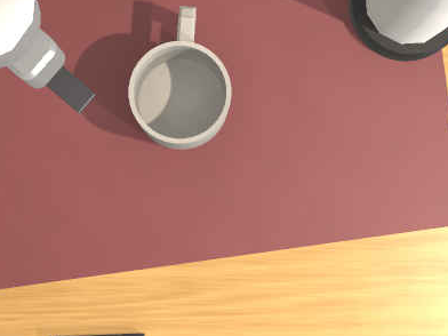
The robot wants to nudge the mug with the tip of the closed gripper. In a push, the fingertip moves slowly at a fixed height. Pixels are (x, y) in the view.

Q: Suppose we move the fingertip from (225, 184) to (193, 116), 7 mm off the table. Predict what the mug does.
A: It slides along with almost no turn.
